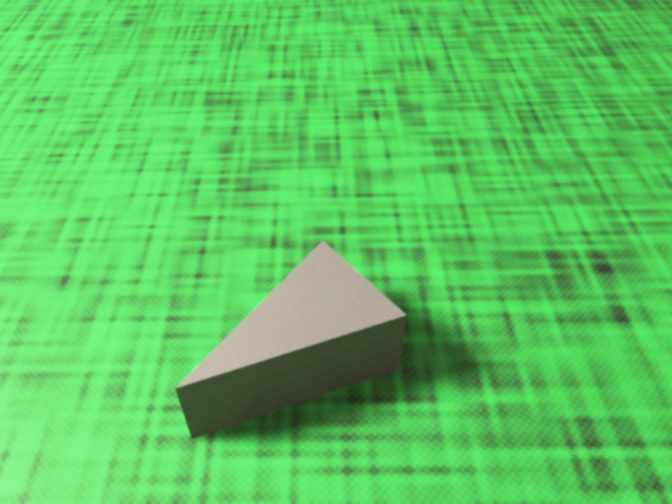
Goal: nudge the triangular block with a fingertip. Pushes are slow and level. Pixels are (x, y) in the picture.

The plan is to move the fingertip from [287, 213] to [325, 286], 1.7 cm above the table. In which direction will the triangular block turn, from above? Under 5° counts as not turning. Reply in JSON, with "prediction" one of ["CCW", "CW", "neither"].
{"prediction": "CW"}
